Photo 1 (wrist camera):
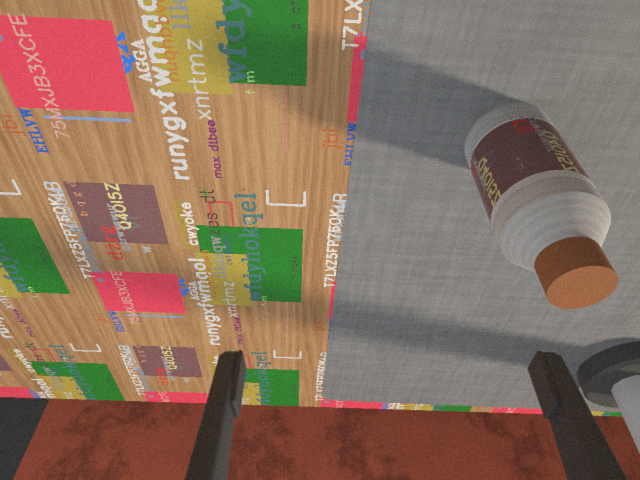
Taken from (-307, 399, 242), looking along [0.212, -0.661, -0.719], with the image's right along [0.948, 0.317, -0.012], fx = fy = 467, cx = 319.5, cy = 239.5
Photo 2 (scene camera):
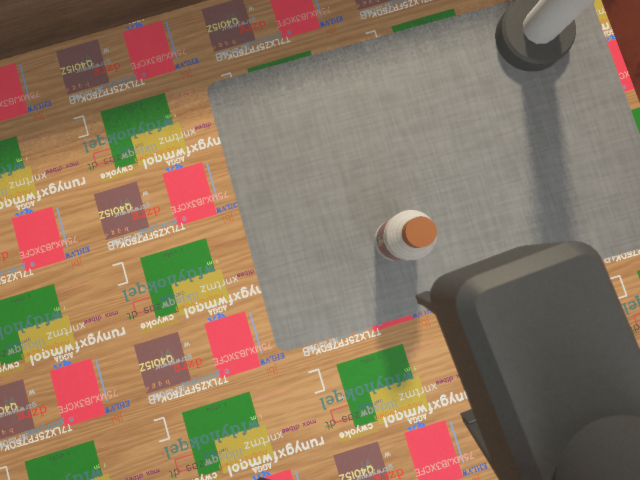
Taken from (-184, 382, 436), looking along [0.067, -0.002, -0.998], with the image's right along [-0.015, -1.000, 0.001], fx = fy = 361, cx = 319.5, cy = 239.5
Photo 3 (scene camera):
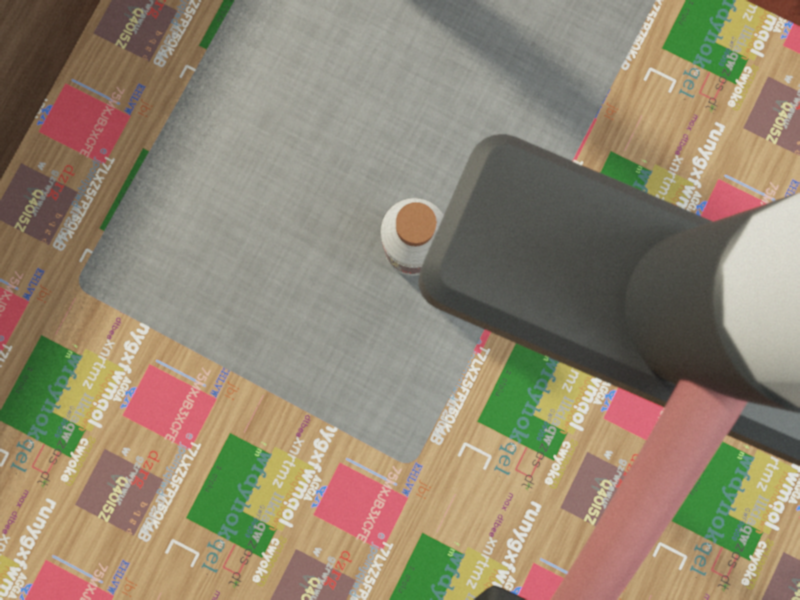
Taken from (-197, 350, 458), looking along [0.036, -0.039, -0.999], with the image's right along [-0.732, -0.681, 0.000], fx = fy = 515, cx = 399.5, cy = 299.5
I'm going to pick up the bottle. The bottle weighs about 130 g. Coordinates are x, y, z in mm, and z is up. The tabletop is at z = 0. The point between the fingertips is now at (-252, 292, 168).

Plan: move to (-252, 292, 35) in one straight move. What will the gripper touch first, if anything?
Nothing
